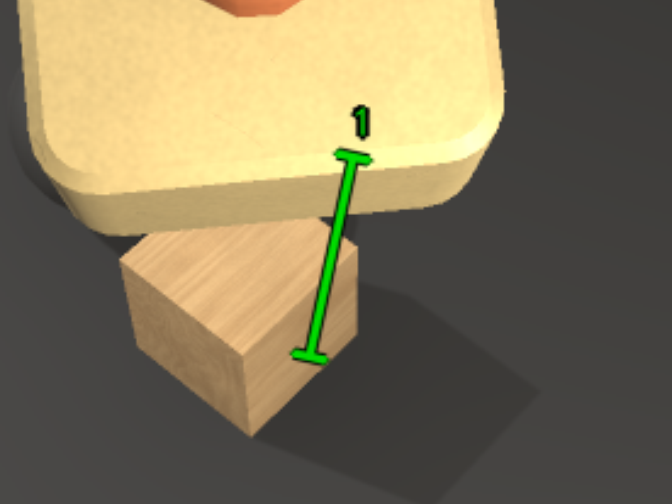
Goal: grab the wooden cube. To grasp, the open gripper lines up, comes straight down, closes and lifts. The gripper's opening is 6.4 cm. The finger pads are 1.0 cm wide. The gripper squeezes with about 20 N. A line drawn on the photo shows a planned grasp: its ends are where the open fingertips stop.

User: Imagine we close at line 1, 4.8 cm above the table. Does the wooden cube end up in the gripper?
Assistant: No
